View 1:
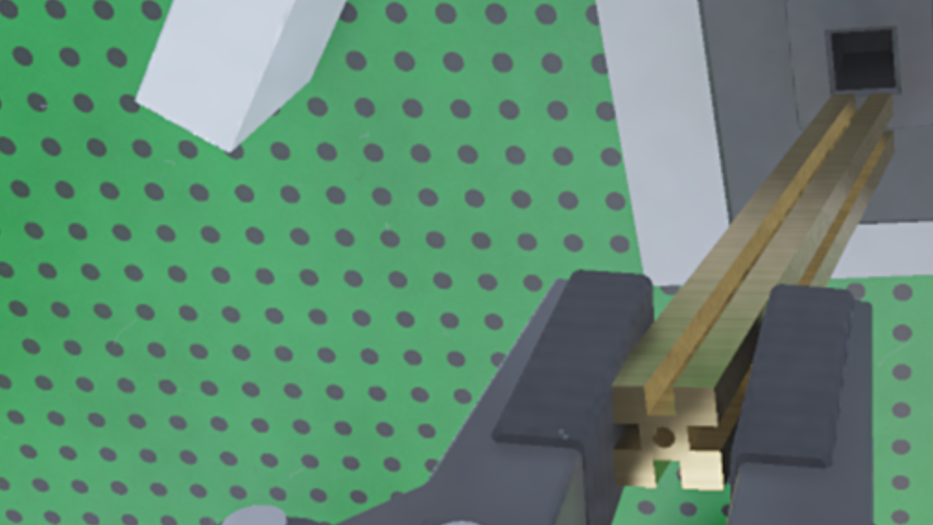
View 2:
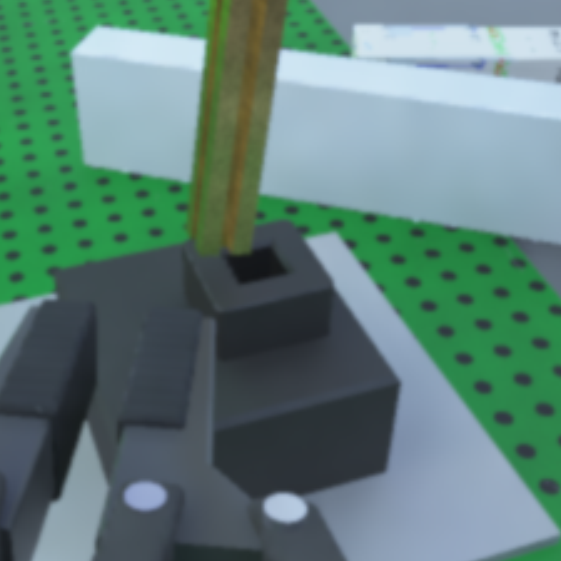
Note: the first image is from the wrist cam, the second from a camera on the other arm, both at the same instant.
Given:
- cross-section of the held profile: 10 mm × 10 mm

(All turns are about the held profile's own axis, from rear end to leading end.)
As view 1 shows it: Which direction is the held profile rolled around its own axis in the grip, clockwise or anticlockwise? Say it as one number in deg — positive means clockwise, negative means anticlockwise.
-6
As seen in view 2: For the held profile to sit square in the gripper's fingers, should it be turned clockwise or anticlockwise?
Clockwise
